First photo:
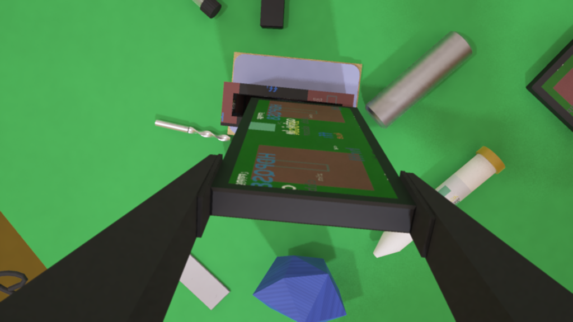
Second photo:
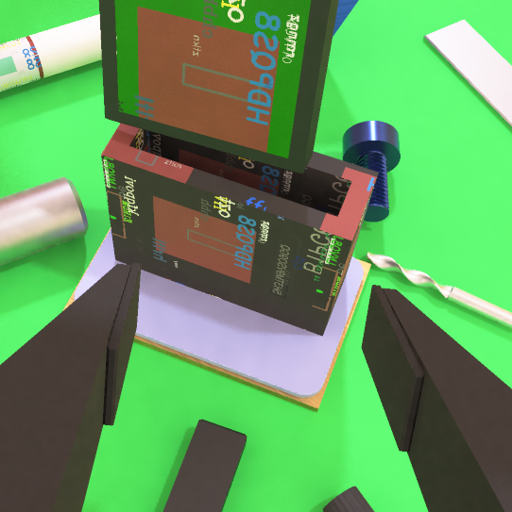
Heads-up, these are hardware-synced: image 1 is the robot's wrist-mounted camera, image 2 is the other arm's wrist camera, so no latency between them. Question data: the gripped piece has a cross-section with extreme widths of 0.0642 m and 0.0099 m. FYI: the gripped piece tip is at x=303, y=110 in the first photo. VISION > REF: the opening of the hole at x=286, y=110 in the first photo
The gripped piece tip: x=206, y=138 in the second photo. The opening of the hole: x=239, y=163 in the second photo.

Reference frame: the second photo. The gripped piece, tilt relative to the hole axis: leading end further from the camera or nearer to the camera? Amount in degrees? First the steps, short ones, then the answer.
If it were straight, the gripped piece would be seen about 40° from end-on
It's seen about 53° from end-on
Its rear end leans 53 - 40 = 13° further from the camera, so its leading end points nearer to the camera
=> nearer, 13°
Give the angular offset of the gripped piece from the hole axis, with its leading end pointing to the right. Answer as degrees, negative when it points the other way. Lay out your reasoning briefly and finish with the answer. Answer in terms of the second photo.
Leading end at x=206, y=138
30 mm back along its center line: x=211, y=51
If it were straight, that would be at x=209, y=67
The difference has a component of 1.3 px to the right
At about 3.61 px/mm, that's 1.3 / 3.61 = 0.4 mm
Its rear end leans asin(0.4 / 30) = 1° that way, so its leading end points to the left
=> -1
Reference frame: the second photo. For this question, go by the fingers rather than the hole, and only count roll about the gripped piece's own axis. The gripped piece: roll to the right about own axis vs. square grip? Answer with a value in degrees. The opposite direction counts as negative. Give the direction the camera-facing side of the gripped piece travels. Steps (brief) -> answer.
Across its leading end, its midline runs from x=114, y=112 to x=304, y=166
Square in the fingers, that would run from x=114, y=112 to x=304, y=166
So it's rolled about 0°
=> 0
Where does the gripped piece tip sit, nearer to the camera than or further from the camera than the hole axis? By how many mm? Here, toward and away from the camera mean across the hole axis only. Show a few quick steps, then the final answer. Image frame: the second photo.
Leading end at x=206, y=138, hole at x=239, y=163
Gap along the axis ≈ 7.9 mm
Pushed straight in, it lands at x=206, y=155
Its miss has a component of 6.1 px further from the camera
Scale that way ≈ 2.51 px/mm
Offset = 6.1 / 2.51 = 2.4 mm
=> further, 2.4 mm
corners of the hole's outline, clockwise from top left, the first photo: x=233, y=93, x=342, y=103, x=339, y=127, x=231, y=116
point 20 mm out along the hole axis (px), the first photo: x=284, y=110
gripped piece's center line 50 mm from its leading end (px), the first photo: x=305, y=133
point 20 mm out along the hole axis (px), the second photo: x=243, y=120
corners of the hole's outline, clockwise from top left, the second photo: x=148, y=113, x=352, y=181, x=337, y=216, x=129, y=146
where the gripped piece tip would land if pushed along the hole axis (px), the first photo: x=303, y=110
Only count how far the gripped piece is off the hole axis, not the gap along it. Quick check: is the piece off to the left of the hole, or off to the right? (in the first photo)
It's off to the right.
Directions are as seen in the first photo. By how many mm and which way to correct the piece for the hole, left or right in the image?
10.8 mm left
